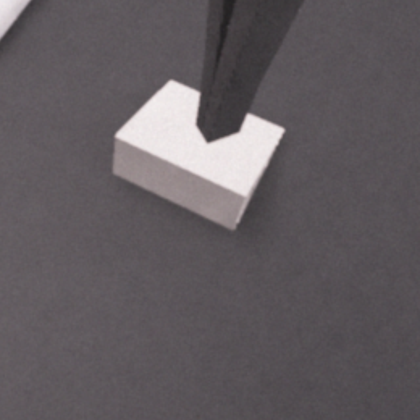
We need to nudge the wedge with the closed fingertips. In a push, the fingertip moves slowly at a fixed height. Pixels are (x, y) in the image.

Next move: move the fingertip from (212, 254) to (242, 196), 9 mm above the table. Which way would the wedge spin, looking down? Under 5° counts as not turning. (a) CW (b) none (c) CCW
c

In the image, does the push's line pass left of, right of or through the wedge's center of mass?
Right of it

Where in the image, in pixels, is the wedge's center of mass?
(195, 153)

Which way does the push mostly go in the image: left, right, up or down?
up
